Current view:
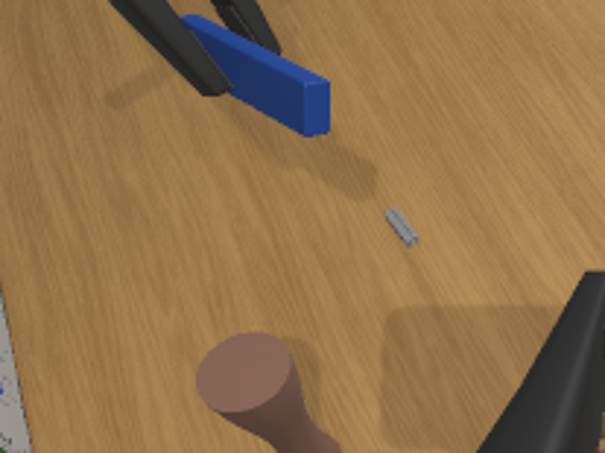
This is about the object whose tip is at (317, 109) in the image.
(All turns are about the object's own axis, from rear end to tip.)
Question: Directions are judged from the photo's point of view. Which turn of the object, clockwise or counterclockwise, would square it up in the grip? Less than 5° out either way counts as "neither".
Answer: counterclockwise
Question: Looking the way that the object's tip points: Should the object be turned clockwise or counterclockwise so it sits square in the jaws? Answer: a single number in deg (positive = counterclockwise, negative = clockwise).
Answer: -27.0
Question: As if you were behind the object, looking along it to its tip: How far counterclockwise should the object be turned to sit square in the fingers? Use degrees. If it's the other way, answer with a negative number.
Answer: -27.0
